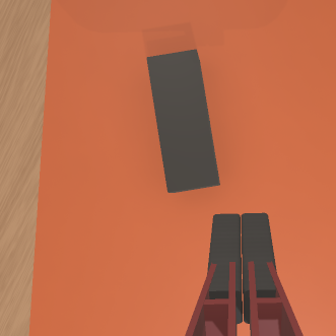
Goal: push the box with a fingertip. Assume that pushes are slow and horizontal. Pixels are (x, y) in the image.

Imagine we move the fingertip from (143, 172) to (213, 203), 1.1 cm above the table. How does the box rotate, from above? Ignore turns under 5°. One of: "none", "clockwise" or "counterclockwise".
counterclockwise
